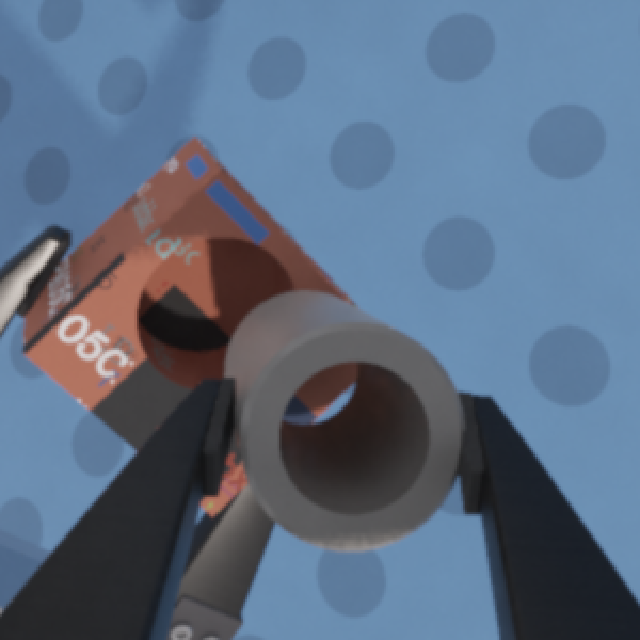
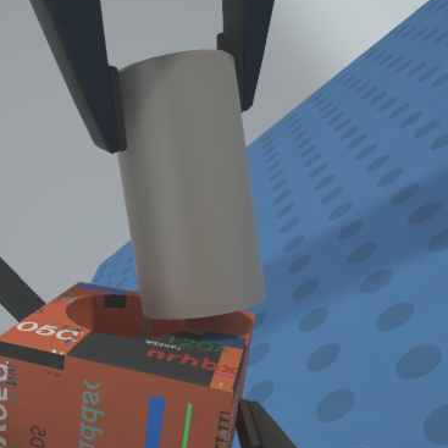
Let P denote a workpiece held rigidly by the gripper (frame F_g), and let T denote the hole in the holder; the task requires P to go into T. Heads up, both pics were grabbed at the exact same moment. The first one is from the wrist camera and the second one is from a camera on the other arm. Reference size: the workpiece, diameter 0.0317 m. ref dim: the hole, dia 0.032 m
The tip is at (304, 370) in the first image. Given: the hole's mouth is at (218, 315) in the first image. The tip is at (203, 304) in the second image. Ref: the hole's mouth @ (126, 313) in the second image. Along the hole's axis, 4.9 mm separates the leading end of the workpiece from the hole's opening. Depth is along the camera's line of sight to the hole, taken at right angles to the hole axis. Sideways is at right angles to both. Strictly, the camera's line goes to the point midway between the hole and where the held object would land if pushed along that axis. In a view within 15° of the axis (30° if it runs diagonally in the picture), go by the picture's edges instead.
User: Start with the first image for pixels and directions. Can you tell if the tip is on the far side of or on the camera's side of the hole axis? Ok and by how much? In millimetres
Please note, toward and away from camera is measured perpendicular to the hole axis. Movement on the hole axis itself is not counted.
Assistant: far side, 17 mm
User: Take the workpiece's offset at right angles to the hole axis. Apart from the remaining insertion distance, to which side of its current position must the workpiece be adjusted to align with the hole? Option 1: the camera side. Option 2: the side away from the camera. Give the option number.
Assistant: 1
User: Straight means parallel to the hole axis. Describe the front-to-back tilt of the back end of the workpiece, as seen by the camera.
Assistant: Leaning toward the camera
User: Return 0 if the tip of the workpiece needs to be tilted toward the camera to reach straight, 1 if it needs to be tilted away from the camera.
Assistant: 0
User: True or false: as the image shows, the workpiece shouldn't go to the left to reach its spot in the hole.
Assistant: False
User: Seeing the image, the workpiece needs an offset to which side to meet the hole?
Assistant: The left
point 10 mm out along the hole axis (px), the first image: (227, 334)
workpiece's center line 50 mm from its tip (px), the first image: (344, 423)
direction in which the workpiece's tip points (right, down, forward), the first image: [-0.10, 0.02, 1.00]
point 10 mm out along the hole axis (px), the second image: (129, 277)
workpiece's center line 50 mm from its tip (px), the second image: (174, 108)
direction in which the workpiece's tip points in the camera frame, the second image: [0.16, 0.98, 0.11]
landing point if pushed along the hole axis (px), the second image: (201, 321)
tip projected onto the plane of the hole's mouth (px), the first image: (298, 360)
